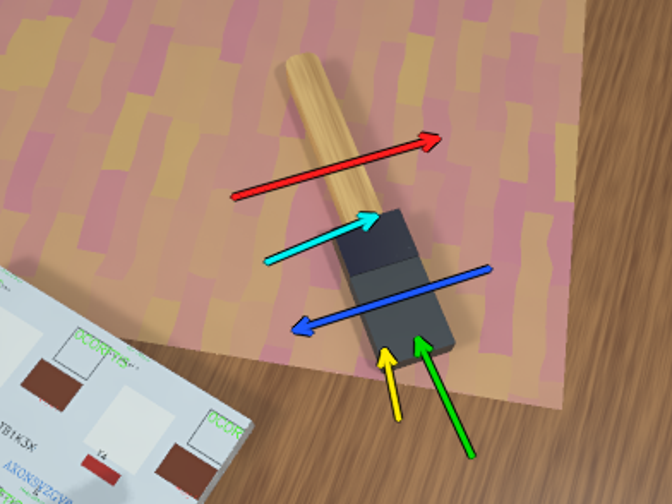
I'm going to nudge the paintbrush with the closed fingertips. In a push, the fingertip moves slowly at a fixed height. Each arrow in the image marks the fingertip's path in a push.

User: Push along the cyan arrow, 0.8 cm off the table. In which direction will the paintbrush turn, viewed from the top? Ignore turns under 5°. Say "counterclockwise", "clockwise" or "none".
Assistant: counterclockwise
